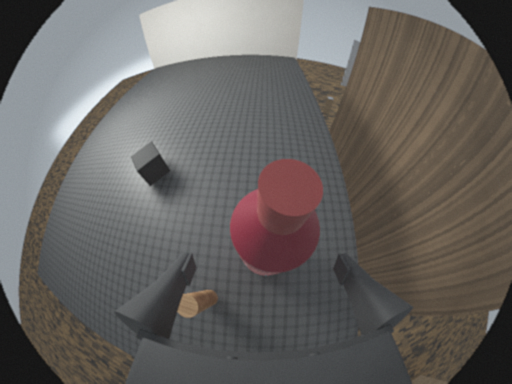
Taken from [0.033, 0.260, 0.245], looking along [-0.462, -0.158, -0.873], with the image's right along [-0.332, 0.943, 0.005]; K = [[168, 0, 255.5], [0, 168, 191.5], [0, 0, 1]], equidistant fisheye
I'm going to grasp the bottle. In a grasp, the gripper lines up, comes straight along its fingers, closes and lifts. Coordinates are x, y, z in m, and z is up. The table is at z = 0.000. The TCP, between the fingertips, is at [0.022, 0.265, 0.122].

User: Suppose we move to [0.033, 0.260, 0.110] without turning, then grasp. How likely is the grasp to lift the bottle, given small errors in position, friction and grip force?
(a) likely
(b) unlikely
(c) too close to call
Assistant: b

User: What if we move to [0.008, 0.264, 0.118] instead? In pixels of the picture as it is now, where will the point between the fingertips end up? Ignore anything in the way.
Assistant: [272, 248]

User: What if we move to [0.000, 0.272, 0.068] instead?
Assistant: [276, 252]
